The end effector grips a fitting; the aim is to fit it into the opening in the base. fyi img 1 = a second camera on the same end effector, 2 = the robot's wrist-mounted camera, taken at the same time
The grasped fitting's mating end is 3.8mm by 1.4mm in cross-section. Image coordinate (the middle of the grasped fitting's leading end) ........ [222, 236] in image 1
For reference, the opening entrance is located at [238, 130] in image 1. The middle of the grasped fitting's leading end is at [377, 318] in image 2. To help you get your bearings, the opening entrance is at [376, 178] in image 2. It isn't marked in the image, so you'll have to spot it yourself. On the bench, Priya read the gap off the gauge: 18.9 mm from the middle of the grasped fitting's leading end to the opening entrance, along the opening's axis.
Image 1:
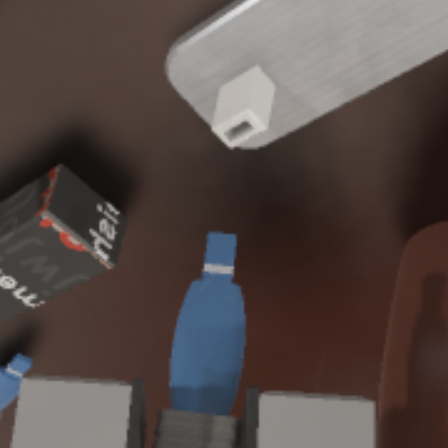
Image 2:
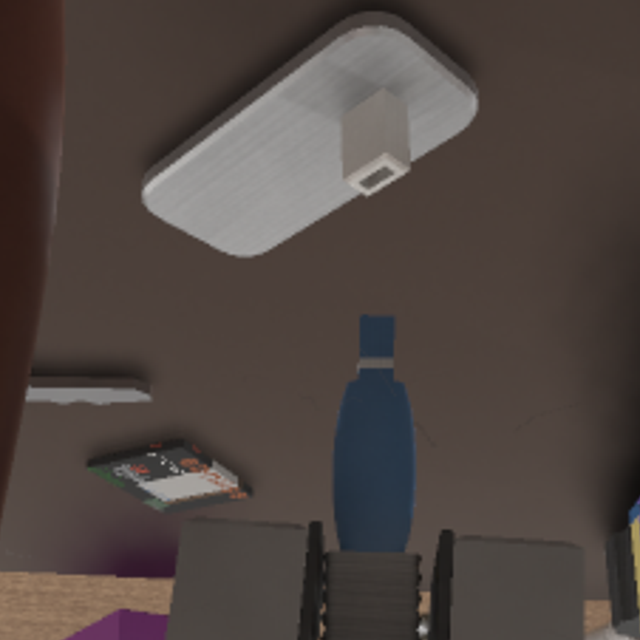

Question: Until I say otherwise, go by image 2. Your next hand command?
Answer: Swing the fitting's back end 3.0° to the right, pivoting on its leading end. Twist it 43.7° anticlockwise, as seen from its back end. Shift the fitting 1 mm to the right and 1 mm away from the viewer. Then slide it straight in.
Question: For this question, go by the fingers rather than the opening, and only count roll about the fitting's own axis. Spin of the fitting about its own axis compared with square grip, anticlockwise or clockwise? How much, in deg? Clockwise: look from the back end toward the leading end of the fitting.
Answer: Unclear from this view: probably between 20.0° clockwise and 9.0° anticlockwise. I'd look again from closer, or from another side.
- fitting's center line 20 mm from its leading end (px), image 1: [206, 362]
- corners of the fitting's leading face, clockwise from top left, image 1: [208, 231], [237, 234], [236, 241], [208, 238]
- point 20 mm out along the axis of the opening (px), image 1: [217, 238]
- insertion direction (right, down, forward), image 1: [0.20, -0.86, 0.47]
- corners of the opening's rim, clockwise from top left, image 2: [357, 182], [385, 165], [396, 172], [368, 190]
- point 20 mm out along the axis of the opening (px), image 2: [383, 331]
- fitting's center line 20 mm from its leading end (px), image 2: [373, 484]
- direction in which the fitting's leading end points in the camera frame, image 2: [0.04, -0.95, 0.30]
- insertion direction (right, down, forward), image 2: [-0.02, -0.96, 0.28]
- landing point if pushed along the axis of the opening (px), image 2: [371, 173]
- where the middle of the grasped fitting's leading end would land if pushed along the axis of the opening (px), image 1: [242, 136]
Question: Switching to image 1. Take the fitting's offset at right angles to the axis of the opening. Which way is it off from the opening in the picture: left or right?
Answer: Right
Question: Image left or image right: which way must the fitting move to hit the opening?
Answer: Image left
